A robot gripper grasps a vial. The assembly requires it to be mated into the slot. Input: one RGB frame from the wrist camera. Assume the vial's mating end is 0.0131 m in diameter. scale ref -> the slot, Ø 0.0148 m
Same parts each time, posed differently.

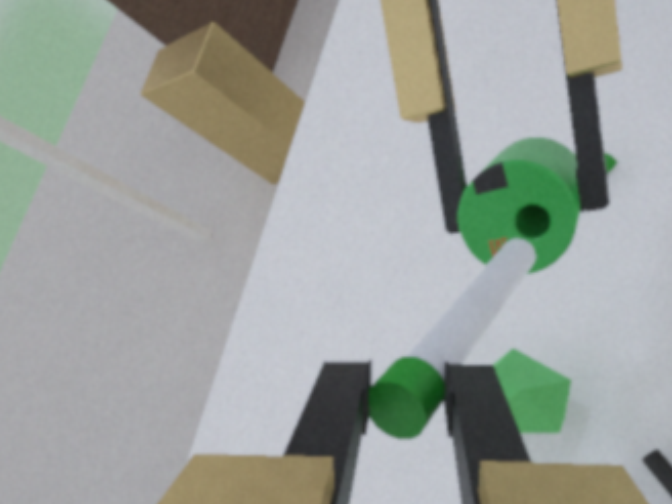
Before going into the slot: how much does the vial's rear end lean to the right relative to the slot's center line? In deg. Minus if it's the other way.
-6
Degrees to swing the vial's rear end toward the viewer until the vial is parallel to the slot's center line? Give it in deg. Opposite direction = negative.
3
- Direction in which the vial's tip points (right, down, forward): [0.44, -0.41, 0.80]
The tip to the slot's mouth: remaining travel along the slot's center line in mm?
Hard to tell at this size: roughly 11 to 37 mm. A closer look would help.

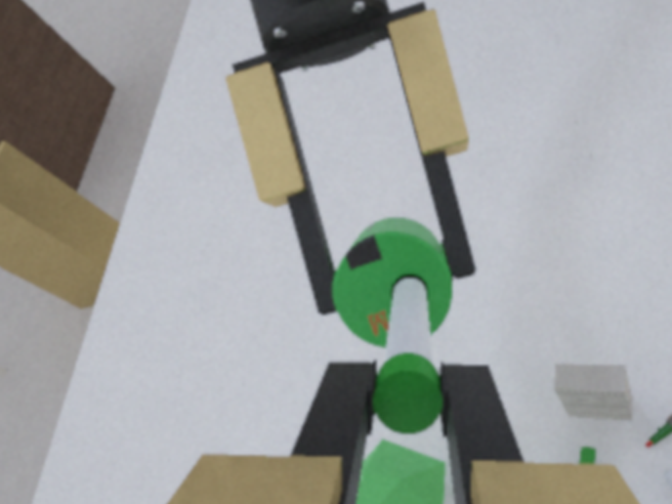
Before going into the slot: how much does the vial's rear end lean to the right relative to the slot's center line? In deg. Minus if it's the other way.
0
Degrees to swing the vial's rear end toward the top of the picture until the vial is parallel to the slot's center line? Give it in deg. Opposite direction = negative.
0
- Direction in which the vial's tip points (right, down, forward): [0.03, -0.26, 0.97]
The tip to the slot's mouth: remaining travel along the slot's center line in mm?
Hard to tell from nearly end-on: roughly 0 to 11 mm. A side view would settle it.

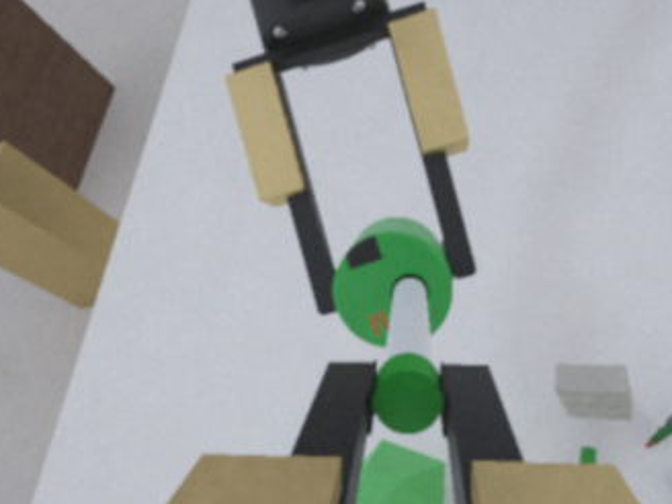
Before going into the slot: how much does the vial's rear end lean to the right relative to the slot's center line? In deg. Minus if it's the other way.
0
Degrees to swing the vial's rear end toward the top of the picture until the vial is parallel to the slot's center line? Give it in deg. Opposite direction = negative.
0
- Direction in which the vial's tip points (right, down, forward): [0.03, -0.26, 0.97]
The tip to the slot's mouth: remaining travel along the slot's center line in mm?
Hard to tell from nearly end-on: roughly 0 to 11 mm. A side view would settle it.

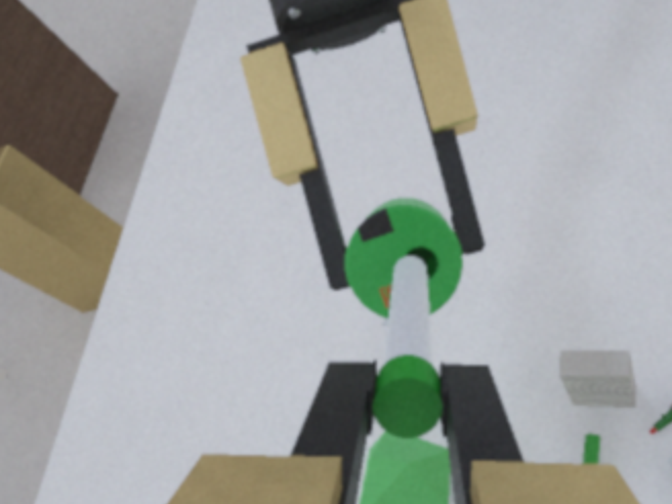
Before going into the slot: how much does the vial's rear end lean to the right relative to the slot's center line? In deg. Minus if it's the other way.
0
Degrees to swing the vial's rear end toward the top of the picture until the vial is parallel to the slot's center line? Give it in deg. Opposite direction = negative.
7
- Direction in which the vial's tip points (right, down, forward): [0.03, -0.35, 0.94]
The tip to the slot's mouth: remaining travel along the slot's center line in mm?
Hard to tell from nearly end-on: roughly 0 to 20 mm. A side view would settle it.
